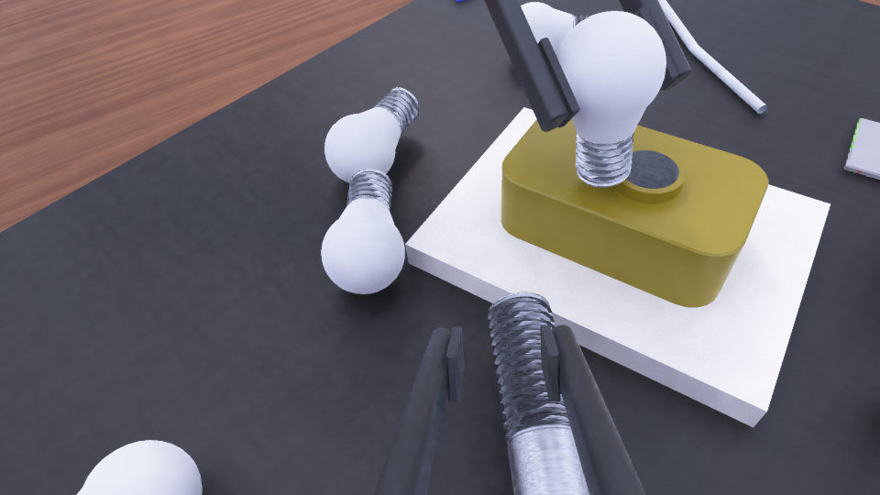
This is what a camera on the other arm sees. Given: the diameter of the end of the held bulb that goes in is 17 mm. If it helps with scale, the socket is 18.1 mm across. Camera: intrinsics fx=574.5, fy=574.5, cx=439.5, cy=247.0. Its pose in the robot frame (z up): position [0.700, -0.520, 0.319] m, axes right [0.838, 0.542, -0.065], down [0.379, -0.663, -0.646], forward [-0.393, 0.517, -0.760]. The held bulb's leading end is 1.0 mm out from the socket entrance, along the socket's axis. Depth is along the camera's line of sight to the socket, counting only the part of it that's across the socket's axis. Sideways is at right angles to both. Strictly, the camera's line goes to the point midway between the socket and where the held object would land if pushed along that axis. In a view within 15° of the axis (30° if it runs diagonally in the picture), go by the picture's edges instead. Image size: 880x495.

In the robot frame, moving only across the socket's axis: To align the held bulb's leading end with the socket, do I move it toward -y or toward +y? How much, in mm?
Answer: 9.2 mm +y
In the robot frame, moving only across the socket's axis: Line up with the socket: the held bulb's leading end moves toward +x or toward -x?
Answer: +x
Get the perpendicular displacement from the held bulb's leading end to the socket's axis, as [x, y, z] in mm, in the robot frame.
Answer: [11.9, 9.2, 0.0]
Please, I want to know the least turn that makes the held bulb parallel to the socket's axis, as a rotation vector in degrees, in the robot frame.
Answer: [0, 7, 0]
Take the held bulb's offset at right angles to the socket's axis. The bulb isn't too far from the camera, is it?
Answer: No, it isn't.
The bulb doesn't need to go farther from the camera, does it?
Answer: Yes, it does.
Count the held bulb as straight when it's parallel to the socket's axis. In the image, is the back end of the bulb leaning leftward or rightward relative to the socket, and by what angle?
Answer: Leftward, 6°
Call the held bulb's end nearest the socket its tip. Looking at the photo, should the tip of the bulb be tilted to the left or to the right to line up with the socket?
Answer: To the left.
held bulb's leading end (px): (602, 171)
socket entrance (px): (649, 168)
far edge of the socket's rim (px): (652, 150)
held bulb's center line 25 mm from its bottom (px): (606, 102)
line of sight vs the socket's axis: 50°
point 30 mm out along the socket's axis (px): (672, 87)
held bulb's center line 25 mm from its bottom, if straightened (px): (616, 105)
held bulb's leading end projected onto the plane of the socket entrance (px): (602, 173)
